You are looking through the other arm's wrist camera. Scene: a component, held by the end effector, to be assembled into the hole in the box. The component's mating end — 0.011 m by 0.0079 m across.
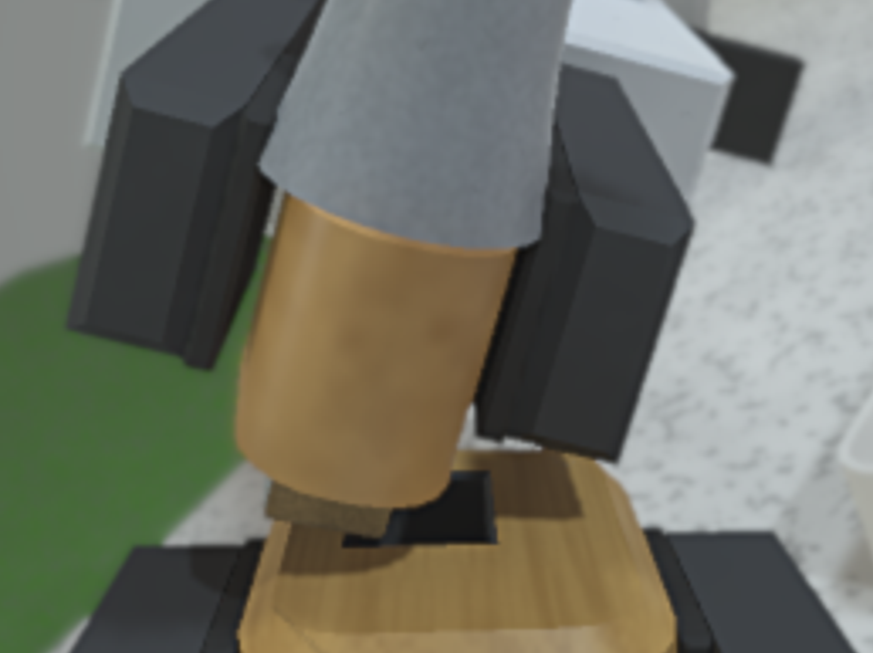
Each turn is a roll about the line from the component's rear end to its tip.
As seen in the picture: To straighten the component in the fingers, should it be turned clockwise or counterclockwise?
clockwise
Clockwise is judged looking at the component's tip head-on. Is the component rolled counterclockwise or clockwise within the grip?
clockwise
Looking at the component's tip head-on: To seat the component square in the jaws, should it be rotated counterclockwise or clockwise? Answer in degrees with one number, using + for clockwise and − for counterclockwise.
-7
